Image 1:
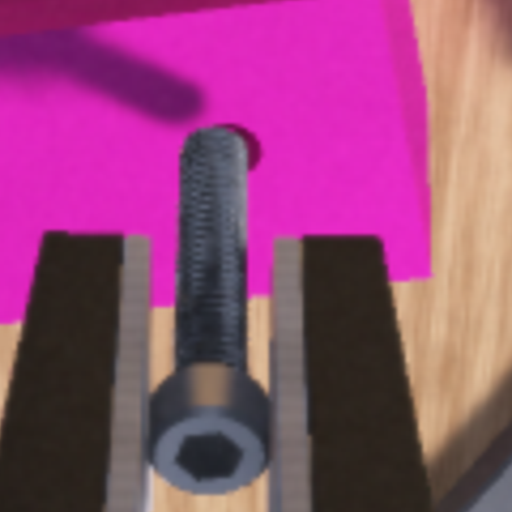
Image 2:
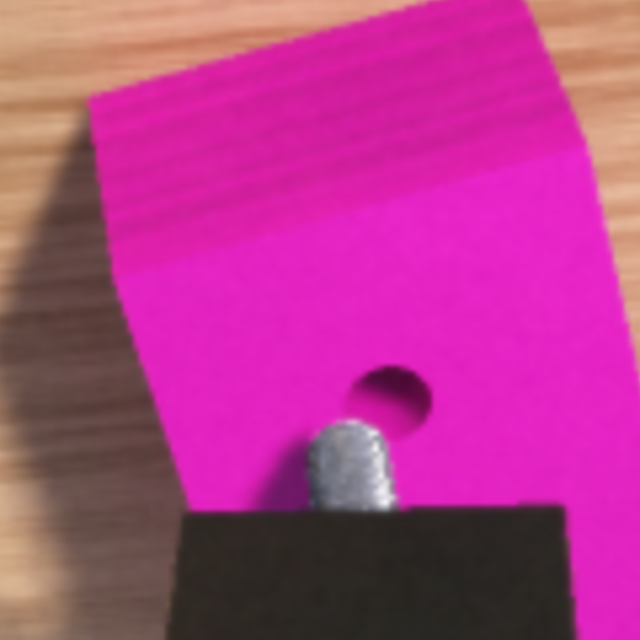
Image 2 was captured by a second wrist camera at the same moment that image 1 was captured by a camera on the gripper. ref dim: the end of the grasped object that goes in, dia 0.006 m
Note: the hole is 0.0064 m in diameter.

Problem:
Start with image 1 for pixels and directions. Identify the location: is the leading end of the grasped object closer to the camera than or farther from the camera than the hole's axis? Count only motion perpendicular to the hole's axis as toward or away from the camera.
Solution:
Closer
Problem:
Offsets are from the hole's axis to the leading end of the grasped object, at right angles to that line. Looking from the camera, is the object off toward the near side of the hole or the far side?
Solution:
Near side
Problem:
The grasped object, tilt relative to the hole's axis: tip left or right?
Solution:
Left
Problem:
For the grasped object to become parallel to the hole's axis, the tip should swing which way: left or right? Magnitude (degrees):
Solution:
Right, 2.4 degrees
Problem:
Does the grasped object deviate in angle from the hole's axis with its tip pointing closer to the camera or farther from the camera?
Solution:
Farther
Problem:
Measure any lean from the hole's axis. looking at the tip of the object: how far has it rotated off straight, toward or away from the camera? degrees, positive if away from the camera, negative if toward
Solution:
+3.3°
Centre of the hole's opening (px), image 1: (226, 151)
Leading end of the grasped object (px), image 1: (213, 151)
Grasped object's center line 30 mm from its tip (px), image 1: (210, 386)
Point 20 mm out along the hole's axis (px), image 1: (214, 306)
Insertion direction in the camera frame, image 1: [0.04, -0.63, 0.78]
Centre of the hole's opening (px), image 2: (387, 404)
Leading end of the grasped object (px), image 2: (346, 454)
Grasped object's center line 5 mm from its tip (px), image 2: (352, 493)
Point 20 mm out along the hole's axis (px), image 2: (433, 571)
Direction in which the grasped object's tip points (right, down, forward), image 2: [-0.11, -0.49, 0.86]
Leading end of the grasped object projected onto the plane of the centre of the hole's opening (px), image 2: (338, 420)
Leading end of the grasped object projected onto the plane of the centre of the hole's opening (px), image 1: (216, 119)
